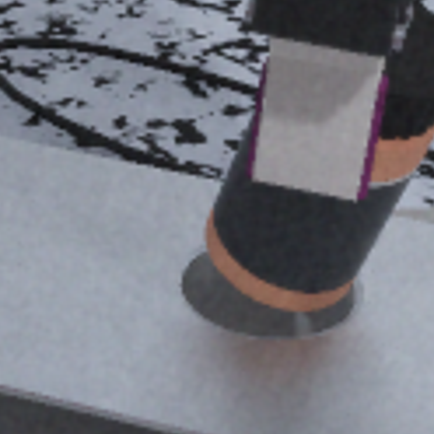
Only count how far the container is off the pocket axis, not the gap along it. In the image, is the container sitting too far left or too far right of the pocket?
Right

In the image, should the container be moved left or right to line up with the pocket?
Left

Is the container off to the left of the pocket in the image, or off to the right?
It's off to the right.

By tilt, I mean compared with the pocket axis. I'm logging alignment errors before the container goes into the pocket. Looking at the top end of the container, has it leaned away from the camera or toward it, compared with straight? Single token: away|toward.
toward

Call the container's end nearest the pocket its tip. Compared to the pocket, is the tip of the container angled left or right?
Left.
